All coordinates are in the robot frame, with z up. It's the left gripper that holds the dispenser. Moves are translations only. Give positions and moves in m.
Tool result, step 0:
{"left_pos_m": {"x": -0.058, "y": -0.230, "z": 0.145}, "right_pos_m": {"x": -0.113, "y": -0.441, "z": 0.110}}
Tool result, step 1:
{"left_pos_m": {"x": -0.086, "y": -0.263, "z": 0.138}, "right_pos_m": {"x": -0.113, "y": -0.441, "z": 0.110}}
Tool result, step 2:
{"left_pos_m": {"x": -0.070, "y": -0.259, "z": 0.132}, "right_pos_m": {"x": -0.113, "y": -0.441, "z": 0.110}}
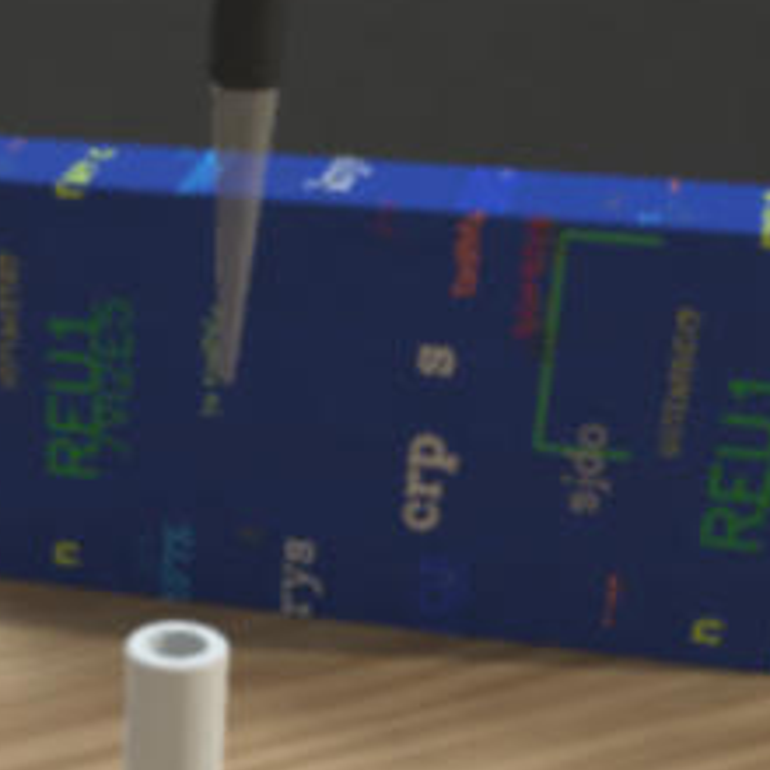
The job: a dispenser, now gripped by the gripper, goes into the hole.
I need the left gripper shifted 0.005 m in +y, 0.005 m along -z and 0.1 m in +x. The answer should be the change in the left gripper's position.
{"x": 0.100, "y": 0.005, "z": -0.005}
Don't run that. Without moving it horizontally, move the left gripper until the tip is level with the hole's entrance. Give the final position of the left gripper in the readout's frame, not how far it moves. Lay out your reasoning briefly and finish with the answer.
Now at {"x": -0.070, "y": -0.259, "z": 0.132}
Move by {"x": 0.000, "y": 0.000, "z": -0.030}
x: -0.070 + 0.000 = -0.070
y: -0.259 + 0.000 = -0.259
z: 0.132 - 0.030 = 0.102
Answer: {"x": -0.070, "y": -0.259, "z": 0.102}
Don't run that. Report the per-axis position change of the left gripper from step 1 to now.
{"x": 0.016, "y": 0.004, "z": -0.006}
